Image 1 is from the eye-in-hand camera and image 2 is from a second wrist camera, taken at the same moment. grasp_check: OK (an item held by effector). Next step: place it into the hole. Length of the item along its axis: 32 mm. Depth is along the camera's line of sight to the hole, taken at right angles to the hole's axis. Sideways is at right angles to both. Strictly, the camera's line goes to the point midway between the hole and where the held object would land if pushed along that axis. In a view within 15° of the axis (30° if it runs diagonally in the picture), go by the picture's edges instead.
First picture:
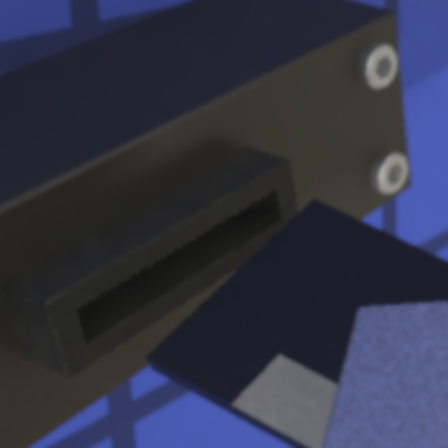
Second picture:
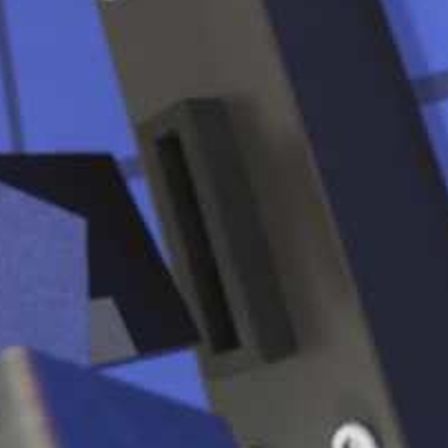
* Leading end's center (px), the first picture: (236, 278)
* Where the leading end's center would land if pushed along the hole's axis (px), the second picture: (193, 240)
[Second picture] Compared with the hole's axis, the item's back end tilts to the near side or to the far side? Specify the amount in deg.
Near side, 6.9°
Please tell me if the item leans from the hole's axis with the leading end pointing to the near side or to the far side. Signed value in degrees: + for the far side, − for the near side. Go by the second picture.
6.9
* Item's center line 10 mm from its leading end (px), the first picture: (311, 316)
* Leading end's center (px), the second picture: (151, 247)
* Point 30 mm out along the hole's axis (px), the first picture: (414, 351)
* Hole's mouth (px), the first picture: (190, 261)
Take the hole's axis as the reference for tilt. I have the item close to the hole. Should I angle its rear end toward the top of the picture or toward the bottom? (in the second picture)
Bottom
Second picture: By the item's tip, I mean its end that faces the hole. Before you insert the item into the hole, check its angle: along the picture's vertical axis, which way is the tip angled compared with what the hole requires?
Down
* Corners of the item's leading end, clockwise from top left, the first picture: (143, 356), (312, 197), (316, 210), (150, 368)
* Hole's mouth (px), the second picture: (194, 239)
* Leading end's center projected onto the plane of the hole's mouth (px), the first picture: (189, 259)
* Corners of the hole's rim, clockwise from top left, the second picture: (152, 138), (175, 126), (239, 346), (214, 355)
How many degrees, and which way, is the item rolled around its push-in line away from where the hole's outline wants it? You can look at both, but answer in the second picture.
13.6° counterclockwise.
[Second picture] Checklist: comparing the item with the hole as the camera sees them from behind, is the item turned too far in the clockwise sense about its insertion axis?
No
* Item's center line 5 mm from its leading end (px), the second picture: (121, 250)
